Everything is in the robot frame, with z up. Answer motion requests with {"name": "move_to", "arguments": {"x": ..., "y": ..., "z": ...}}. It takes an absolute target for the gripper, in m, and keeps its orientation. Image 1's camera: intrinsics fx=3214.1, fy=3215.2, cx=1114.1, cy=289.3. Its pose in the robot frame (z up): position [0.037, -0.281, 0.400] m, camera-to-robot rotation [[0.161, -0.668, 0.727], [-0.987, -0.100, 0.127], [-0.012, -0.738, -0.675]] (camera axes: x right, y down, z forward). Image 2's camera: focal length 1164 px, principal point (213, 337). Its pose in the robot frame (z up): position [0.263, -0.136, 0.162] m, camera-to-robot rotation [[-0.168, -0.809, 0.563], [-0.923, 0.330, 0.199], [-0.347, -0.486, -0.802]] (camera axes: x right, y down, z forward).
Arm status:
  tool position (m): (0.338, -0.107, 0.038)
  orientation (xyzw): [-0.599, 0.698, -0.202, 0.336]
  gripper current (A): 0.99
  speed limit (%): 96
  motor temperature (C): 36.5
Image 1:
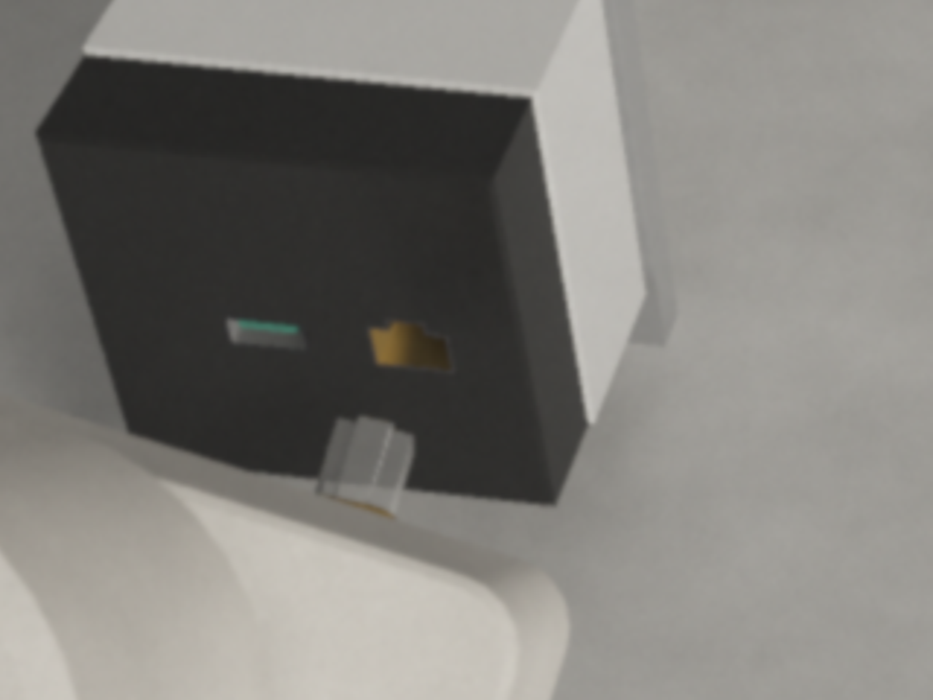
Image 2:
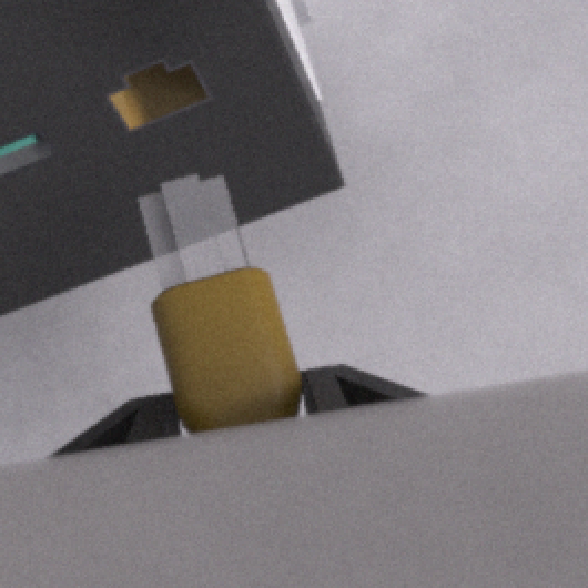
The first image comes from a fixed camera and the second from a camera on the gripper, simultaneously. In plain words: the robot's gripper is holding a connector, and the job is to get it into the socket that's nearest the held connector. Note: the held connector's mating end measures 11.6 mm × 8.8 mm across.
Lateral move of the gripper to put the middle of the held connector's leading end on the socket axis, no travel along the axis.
{"name": "move_to", "arguments": {"x": 0.338, "y": -0.107, "z": 0.040}}

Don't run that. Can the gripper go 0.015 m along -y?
{"name": "move_to", "arguments": {"x": 0.338, "y": -0.122, "z": 0.038}}
